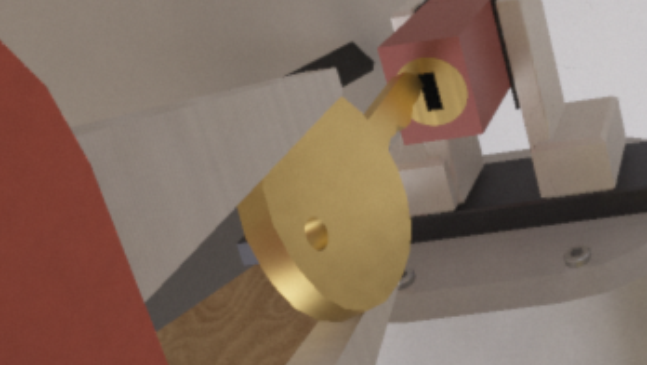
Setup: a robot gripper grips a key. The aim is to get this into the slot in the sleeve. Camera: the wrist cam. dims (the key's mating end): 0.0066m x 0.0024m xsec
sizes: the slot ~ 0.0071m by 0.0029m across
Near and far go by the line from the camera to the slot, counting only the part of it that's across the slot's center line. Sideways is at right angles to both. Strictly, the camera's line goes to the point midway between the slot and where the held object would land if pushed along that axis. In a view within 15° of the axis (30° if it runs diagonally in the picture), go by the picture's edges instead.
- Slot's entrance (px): [430, 91]
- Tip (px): [413, 83]
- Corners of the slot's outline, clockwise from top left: [417, 73], [434, 71], [444, 109], [427, 111]
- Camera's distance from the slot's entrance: 14.4 cm

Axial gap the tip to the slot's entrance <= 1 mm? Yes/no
Yes
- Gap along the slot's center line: 0 mm
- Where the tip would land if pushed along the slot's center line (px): [414, 82]

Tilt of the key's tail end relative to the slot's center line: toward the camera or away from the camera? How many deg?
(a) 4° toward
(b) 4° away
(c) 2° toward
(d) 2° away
a

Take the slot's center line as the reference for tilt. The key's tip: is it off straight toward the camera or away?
Away, by 4°.

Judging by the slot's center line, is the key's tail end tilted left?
No

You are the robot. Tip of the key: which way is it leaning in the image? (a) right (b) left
b

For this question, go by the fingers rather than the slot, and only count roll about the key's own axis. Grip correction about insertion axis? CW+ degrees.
+16°

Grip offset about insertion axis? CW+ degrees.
-16°

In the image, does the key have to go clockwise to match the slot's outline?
Yes.
